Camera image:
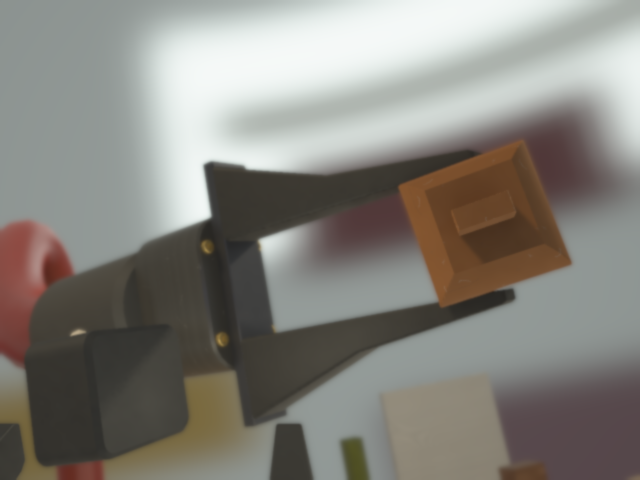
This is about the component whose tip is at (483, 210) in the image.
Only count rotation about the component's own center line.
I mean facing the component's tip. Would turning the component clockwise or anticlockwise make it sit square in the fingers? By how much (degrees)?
clockwise, 8°
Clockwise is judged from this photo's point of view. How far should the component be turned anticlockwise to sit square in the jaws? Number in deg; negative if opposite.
-8
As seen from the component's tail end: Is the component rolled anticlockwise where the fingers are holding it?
no
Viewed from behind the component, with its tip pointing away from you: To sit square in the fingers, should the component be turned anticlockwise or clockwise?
anticlockwise
